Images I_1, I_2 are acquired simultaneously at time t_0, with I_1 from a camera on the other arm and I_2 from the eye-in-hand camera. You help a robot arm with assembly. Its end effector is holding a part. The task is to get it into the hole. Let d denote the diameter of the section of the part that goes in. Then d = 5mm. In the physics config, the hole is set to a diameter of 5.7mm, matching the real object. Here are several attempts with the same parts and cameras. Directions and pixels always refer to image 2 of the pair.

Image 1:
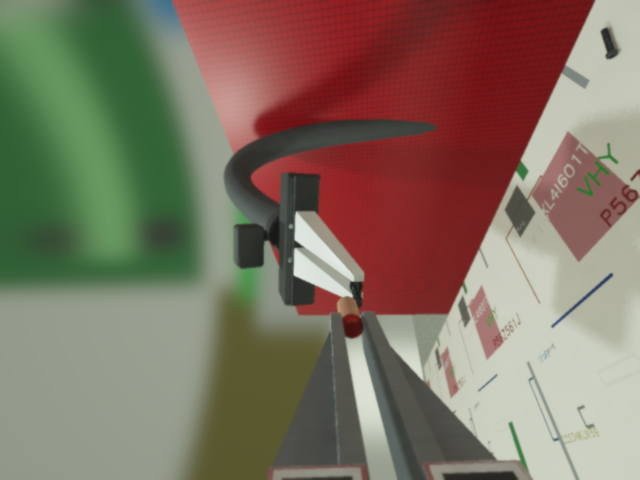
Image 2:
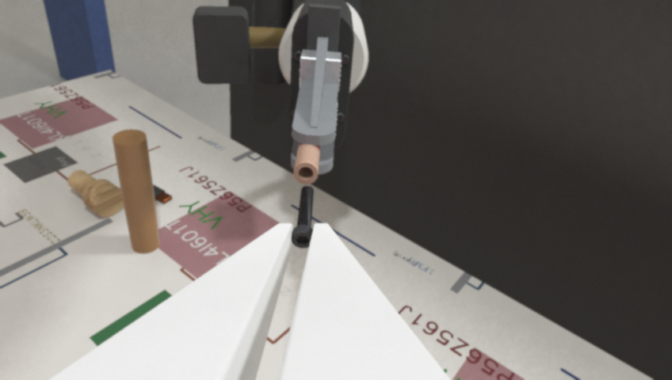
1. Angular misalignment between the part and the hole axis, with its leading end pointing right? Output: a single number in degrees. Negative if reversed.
-0.8

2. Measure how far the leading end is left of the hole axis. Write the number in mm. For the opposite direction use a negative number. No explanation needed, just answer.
-1.5

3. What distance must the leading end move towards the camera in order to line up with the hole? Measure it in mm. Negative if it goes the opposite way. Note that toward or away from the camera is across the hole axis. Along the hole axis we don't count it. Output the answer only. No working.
5.5
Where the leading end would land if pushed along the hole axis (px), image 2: x=307, y=186

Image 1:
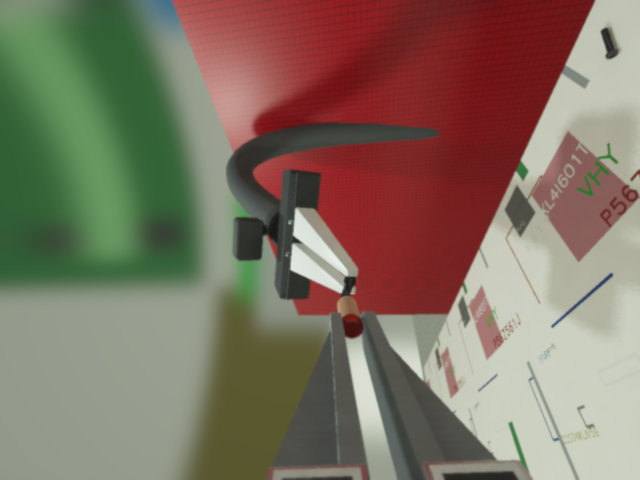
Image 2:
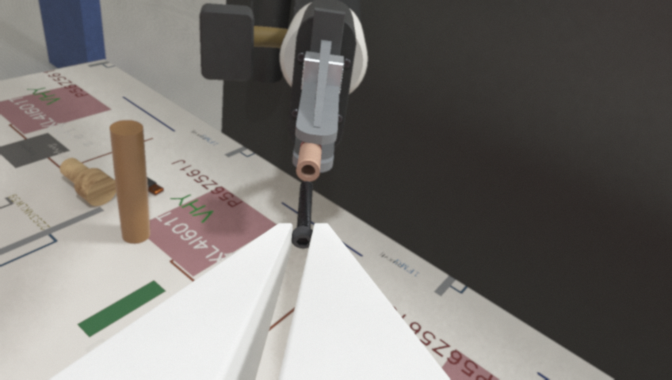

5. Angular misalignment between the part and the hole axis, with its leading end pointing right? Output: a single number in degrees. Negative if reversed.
-2.1

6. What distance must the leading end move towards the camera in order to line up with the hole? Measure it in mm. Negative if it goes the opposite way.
0.2
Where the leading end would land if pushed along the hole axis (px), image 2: x=308, y=171

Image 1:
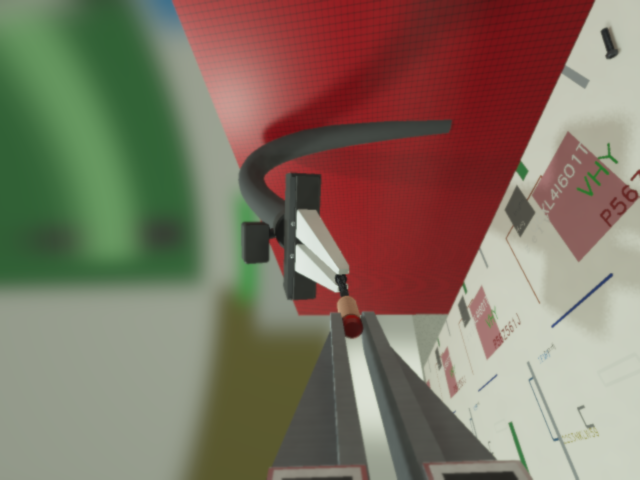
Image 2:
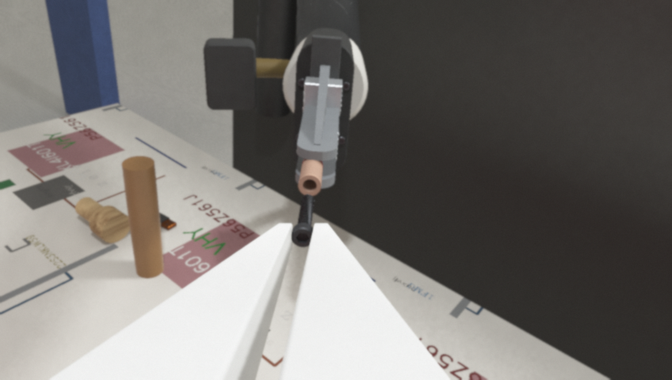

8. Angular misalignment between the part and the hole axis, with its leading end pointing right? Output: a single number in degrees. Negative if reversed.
0.0

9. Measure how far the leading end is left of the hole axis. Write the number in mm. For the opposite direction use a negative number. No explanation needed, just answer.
0.0

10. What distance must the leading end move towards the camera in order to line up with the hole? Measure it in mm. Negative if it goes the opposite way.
0.0
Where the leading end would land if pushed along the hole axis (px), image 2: x=309, y=185

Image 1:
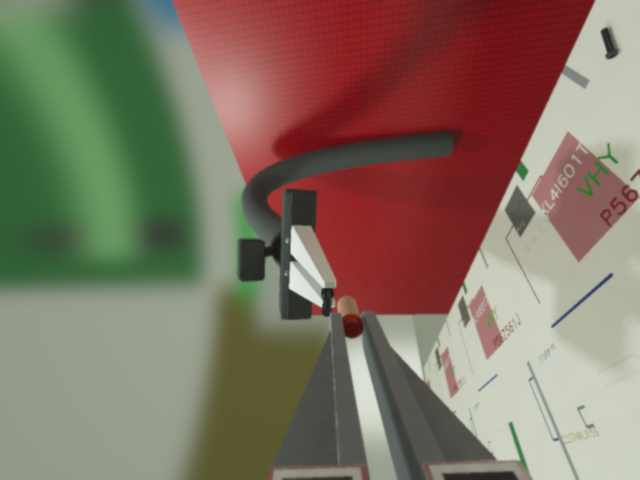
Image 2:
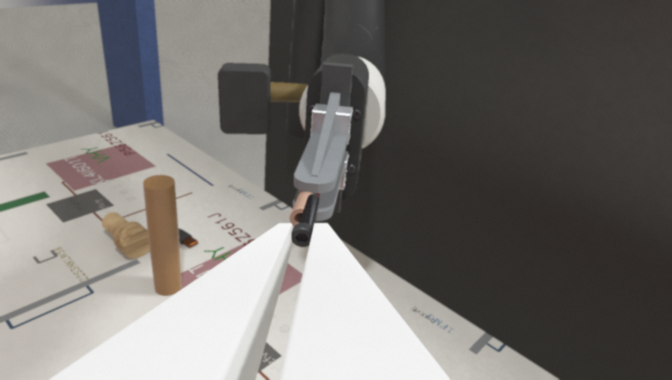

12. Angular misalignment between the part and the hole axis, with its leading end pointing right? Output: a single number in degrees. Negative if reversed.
-0.9

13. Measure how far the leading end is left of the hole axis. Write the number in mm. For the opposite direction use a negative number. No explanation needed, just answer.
-2.0

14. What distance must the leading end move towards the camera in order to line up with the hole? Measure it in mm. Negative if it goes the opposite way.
-10.8
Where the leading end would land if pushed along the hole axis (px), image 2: x=314, y=197
